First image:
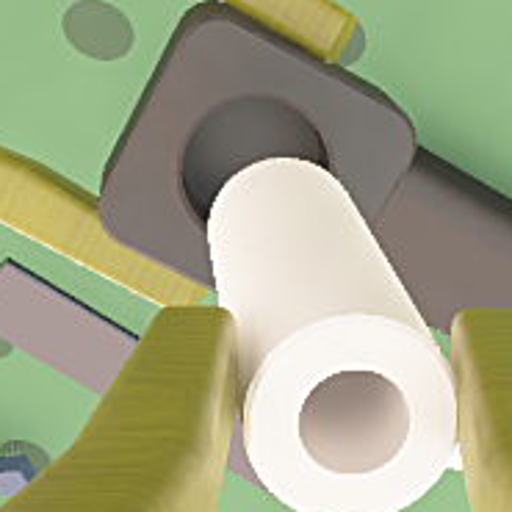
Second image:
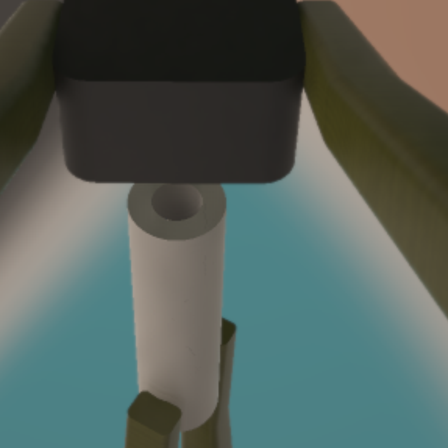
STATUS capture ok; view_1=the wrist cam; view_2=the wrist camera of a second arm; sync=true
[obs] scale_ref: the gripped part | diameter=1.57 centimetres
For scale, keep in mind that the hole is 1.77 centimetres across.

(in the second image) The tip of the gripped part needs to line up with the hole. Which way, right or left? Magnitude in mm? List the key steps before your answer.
Tip at (176, 200), hole at (183, 107)
Gap along the axis ≈ 21.7 mm
Pushed straight in, it lands at (176, 97)
Its miss has a component of 7.0 px left
Scale that way ≈ 7.06 px/mm
Offset = 7.0 / 7.06 = 1.0 mm
Answer: 1.0 mm right
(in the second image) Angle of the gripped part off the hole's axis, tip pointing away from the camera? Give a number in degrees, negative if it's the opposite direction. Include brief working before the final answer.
Tip at (176, 200)
50 mm back along its center line: (178, 375)
If it were straight, that would be at (178, 376)
The difference has a component of 0.5 px farther from the camera
At about 4.78 px/mm, that's 0.5 / 4.78 = 0.1 mm
Its tail end leans asin(0.1 / 50) = 0° that way
Answer: 0
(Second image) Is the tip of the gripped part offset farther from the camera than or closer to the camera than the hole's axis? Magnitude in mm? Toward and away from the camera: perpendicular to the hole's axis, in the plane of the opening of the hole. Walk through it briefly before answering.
The second image: tip at (176, 200), hole at (183, 107)
The first image: tip at (282, 231), hole at (256, 173)
Let g be the gap along the axis, d the offset away from the second image's camera, and s the offset to the right in the second image
s ≈ -1.0 mm
In the second image it looks 14.7 mm out along the axis: 0.74 g - 0.67 d = 14.7
In the first image it looks 6.7 mm out along the axis: 0.21 g + 0.73 d - 0.65 s = 6.7
Solving: g = 21.7 mm, d = 2.0 mm
Answer: 2.0 mm farther
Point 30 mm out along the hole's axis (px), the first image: (277, 233)
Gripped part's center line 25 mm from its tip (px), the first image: (307, 297)
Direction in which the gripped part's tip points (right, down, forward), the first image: [-0.12, -0.33, 0.94]
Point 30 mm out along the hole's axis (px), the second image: (183, 245)
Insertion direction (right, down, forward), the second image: [0.00, -0.79, -0.61]
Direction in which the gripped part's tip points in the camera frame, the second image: [-0.01, -0.79, -0.61]
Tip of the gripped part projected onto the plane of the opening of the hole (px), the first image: (267, 188)
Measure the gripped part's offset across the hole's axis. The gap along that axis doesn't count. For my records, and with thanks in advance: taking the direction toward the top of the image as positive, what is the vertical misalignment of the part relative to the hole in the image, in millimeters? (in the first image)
-1.9 mm
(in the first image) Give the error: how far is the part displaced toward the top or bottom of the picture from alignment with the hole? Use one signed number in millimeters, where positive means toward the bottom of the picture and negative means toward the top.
+1.9 mm
